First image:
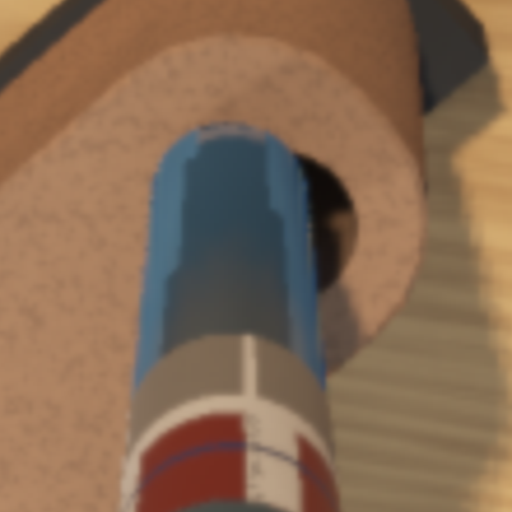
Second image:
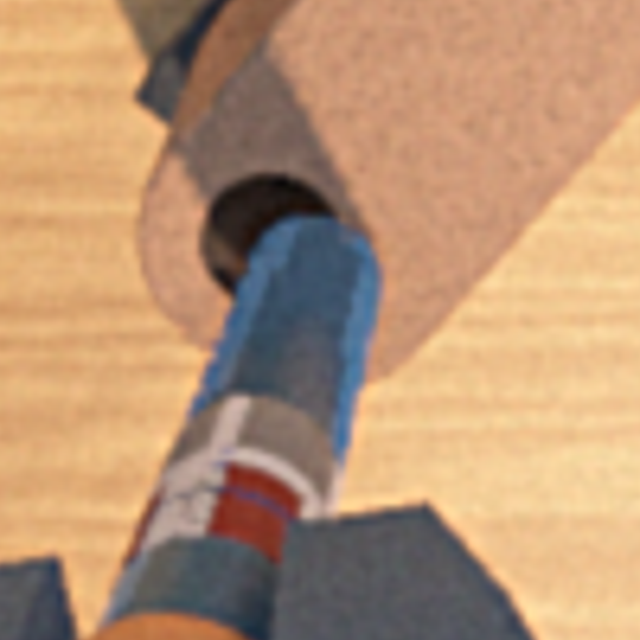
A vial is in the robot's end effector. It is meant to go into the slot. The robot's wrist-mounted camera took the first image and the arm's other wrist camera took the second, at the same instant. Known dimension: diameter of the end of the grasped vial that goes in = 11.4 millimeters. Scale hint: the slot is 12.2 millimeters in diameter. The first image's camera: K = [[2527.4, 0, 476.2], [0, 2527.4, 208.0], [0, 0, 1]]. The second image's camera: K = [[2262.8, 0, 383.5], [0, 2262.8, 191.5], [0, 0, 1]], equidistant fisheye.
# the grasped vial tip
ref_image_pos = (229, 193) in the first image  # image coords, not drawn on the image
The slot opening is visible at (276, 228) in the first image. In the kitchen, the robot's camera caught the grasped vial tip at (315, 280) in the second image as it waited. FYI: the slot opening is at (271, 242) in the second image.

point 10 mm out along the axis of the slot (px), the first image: (271, 269)
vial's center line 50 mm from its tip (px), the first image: (230, 471)
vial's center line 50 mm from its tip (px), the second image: (241, 515)
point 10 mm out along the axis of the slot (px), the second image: (264, 279)
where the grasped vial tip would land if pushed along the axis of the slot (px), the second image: (316, 273)
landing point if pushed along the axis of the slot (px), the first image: (230, 186)
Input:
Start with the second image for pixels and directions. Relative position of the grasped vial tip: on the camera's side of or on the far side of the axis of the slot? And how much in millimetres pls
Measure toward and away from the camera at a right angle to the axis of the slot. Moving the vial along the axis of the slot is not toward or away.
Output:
far side, 2 mm
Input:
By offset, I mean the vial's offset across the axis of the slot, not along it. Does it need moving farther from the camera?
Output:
No.
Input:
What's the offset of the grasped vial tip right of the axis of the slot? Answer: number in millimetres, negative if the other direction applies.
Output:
+4
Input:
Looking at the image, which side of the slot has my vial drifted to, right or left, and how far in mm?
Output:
Right, 4 mm
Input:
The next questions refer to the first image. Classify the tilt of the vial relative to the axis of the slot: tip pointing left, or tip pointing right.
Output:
left
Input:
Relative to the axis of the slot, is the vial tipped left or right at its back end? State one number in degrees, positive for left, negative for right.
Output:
-3.4
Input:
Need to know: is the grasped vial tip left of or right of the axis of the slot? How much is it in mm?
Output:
left, 4 mm
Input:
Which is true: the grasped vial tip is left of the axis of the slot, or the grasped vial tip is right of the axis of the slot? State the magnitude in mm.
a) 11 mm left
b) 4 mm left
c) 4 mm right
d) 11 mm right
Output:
b
